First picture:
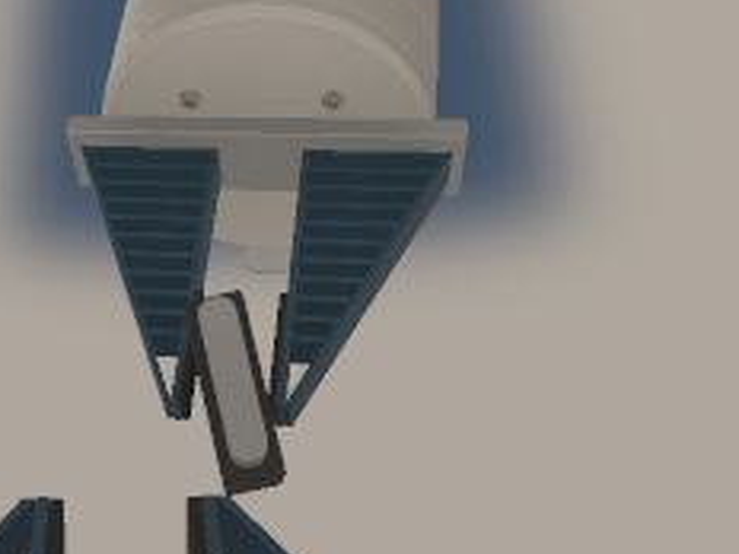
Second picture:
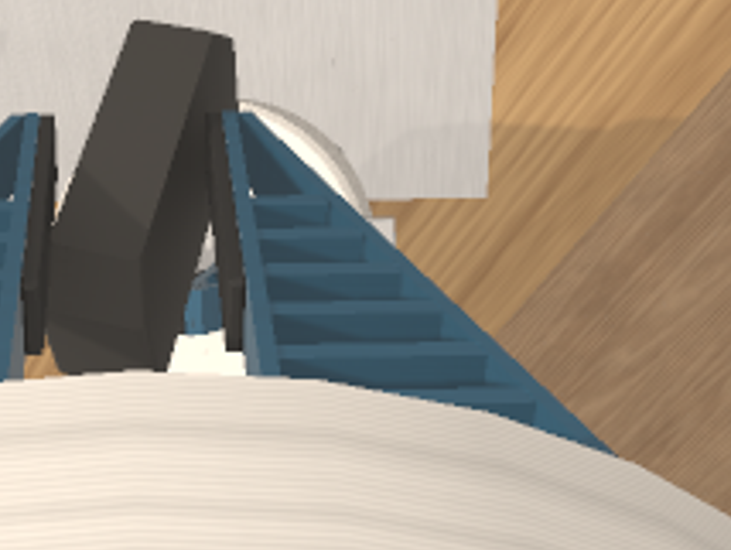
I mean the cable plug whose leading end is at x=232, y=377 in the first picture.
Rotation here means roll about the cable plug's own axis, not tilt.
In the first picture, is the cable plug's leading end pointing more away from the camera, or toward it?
Toward
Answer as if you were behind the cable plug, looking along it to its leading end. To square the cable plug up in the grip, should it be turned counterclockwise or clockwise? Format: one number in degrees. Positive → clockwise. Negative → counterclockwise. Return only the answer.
-18
